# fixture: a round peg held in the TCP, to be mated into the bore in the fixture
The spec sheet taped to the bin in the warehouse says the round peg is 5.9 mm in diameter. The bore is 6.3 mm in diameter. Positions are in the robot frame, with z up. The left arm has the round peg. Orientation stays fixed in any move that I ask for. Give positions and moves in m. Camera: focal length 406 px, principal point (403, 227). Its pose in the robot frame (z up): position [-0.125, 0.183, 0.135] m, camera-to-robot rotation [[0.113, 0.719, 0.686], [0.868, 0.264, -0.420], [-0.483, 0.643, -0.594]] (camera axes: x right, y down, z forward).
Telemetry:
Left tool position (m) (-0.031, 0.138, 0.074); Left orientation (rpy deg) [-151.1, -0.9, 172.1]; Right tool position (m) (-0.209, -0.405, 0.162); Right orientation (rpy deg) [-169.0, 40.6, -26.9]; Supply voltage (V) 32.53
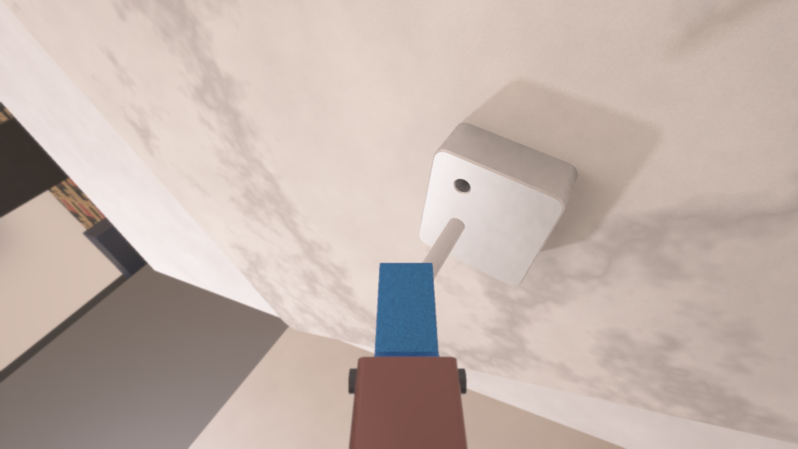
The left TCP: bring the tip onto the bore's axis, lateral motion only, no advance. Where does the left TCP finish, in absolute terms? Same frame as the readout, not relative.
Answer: (-0.028, 0.130, 0.074)
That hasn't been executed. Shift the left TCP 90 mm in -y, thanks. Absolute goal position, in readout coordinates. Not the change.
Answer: (-0.031, 0.048, 0.074)
